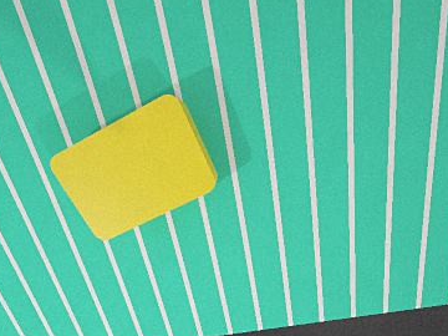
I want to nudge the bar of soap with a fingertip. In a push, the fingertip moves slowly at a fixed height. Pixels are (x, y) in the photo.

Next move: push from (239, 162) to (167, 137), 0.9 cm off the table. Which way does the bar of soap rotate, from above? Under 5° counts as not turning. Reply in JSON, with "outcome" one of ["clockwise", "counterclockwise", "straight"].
{"outcome": "counterclockwise"}

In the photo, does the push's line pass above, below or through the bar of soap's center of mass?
Above it

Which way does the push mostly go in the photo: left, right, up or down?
left
